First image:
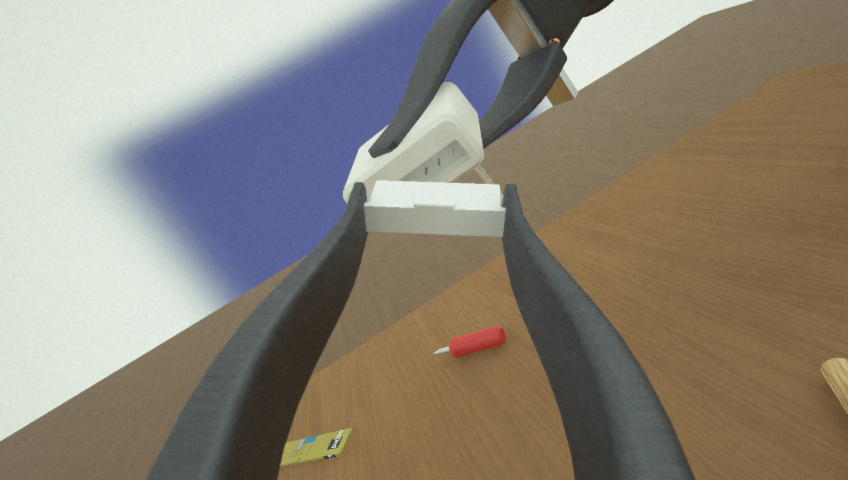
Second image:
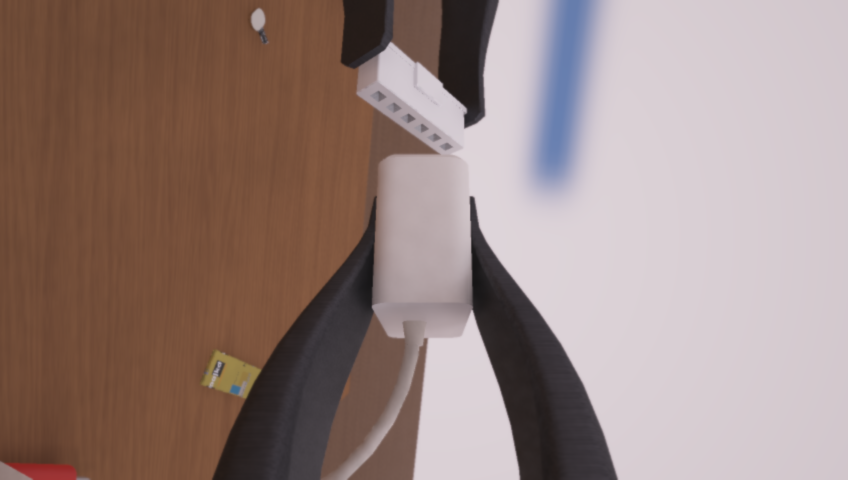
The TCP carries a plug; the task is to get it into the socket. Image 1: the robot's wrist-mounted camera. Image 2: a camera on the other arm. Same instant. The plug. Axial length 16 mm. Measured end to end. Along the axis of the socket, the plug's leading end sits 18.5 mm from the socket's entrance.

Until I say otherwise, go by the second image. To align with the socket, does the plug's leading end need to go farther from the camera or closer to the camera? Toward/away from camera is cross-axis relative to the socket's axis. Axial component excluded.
Farther
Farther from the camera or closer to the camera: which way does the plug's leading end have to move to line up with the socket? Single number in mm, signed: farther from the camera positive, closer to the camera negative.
8.3
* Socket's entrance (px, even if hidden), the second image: (416, 193)
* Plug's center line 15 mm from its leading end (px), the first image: (434, 219)
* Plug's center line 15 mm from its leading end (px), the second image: (415, 82)
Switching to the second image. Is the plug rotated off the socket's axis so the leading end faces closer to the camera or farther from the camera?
Closer
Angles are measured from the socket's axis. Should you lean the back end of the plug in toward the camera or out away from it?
toward
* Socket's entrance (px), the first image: (419, 180)
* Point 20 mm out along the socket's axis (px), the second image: (416, 134)
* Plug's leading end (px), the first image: (437, 193)
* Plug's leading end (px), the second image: (414, 123)
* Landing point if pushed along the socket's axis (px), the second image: (414, 180)
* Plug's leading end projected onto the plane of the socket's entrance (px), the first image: (438, 168)
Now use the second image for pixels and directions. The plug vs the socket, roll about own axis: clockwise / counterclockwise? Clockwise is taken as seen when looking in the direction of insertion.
Clockwise
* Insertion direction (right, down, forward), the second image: [0.00, 0.94, -0.35]
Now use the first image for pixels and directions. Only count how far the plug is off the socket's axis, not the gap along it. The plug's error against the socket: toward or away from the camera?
Toward
